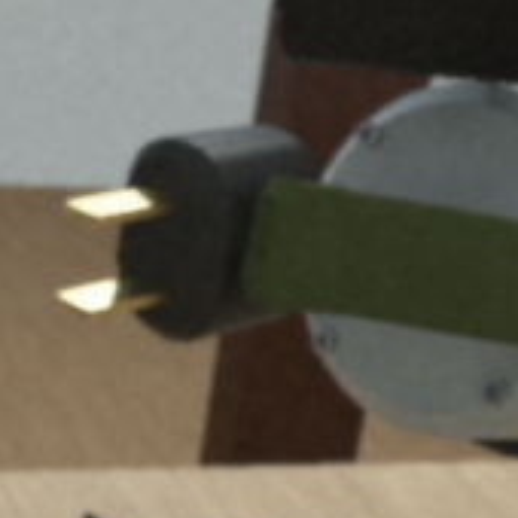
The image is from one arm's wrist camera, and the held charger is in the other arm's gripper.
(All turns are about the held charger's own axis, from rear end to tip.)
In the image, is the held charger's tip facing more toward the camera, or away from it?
toward
